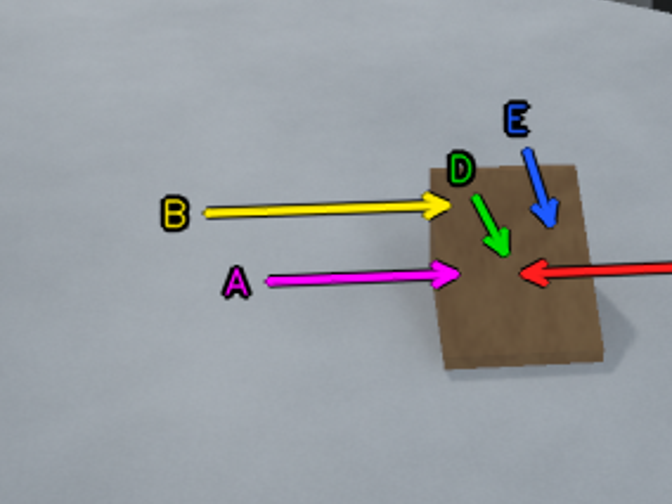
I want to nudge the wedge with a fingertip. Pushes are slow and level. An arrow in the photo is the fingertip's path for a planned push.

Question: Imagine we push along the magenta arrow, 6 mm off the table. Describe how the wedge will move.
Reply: It slides along with almost no turn.
